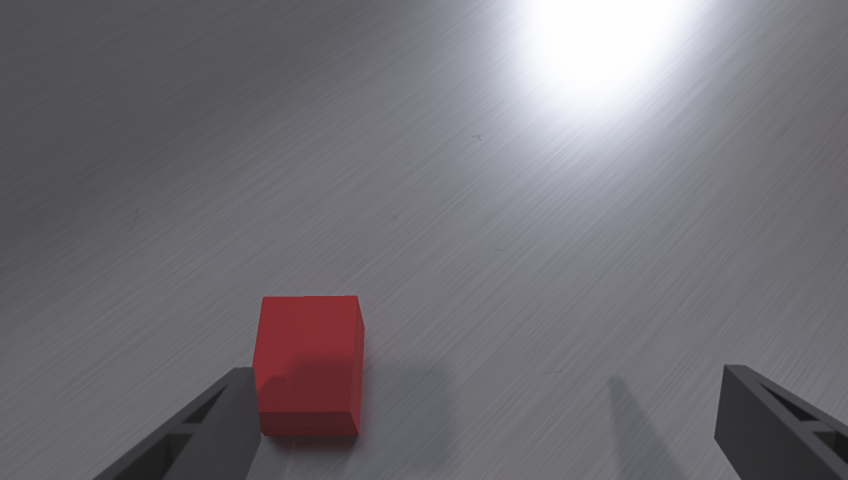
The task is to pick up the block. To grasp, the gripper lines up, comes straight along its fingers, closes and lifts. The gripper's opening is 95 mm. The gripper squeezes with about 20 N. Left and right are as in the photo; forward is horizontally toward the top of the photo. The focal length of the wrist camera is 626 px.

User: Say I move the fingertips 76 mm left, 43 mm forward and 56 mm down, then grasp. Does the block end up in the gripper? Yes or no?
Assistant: Yes

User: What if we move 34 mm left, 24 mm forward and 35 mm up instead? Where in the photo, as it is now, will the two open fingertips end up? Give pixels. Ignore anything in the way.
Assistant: (44, 215) and (565, 210)

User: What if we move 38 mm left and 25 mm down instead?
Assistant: (125, 438) and (517, 437)

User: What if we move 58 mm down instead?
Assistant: (307, 470) and (642, 469)

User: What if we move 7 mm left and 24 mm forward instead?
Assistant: (245, 299) and (662, 296)

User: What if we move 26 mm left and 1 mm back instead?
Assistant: (132, 408) and (591, 407)

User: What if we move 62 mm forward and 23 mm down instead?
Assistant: (307, 221) and (634, 217)

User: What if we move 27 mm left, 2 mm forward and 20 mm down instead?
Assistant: (164, 423) and (567, 421)
